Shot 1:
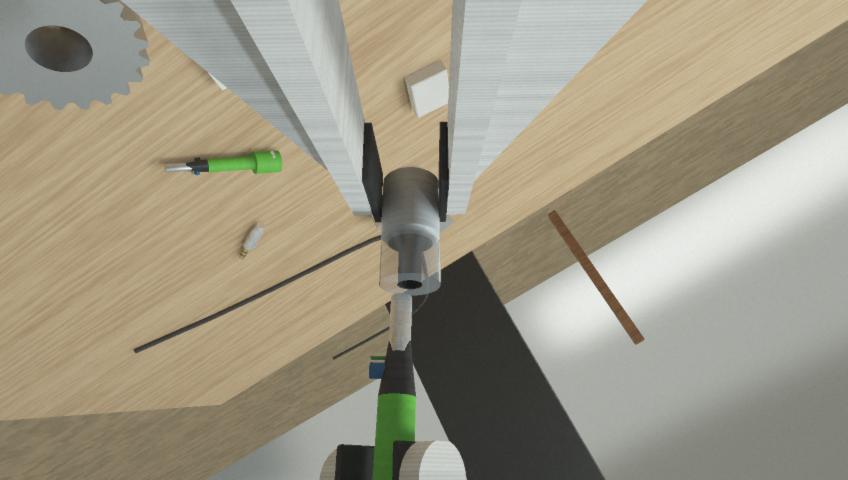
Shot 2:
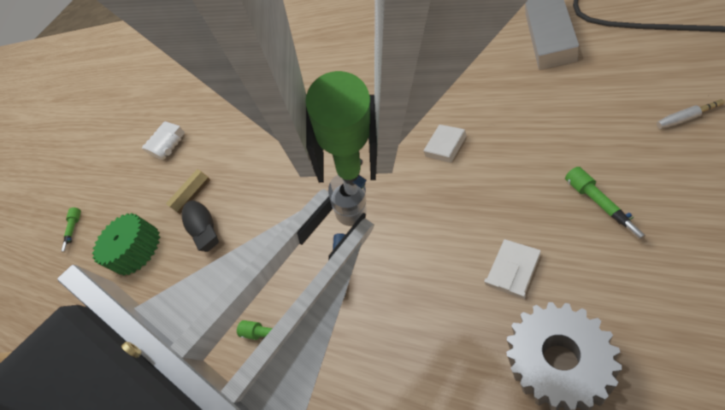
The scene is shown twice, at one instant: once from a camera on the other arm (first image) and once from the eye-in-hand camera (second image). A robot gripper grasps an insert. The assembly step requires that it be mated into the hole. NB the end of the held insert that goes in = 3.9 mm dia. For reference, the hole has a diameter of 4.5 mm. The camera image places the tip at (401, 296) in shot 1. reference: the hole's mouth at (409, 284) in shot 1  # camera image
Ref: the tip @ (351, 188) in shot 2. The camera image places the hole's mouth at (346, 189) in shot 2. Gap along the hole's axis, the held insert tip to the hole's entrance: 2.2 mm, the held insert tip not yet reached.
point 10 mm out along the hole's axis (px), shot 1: (409, 337)
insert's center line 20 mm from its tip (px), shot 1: (396, 410)
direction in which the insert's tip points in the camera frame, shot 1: [0.02, -0.88, 0.48]
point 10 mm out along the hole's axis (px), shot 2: (344, 177)
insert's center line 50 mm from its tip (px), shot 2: (338, 105)
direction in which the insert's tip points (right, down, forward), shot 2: [0.02, 0.26, 0.97]
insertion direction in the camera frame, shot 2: [0.02, 0.29, 0.96]
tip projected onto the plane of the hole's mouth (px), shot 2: (351, 191)
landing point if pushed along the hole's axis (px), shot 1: (401, 285)

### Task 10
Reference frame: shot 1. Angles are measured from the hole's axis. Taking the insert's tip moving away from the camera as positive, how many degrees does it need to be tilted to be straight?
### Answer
-2°

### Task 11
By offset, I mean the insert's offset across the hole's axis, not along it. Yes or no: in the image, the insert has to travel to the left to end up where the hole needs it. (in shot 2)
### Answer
Yes

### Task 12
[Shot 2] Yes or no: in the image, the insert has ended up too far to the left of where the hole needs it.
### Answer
No
